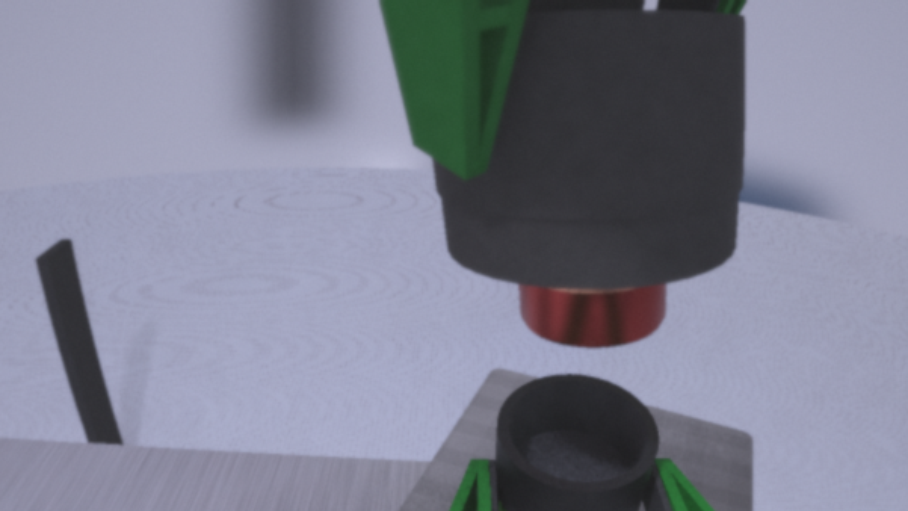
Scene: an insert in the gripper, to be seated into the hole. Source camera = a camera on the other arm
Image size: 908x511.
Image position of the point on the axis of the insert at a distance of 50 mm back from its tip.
[581, 44]
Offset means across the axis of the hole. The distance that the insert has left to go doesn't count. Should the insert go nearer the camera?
Yes
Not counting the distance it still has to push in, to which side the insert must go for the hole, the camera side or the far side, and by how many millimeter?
To the camera side, 2.4 mm.
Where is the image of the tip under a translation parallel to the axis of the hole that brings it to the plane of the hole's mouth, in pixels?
[576, 419]
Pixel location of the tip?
[593, 315]
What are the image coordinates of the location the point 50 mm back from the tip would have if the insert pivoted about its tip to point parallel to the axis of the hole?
[626, 52]
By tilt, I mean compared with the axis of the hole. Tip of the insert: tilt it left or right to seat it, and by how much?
Left by 9°
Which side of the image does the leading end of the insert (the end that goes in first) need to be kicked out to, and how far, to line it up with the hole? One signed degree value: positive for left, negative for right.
9°
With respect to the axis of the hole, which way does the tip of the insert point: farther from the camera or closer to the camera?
closer
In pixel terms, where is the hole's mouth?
[579, 427]
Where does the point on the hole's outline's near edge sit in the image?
[569, 480]
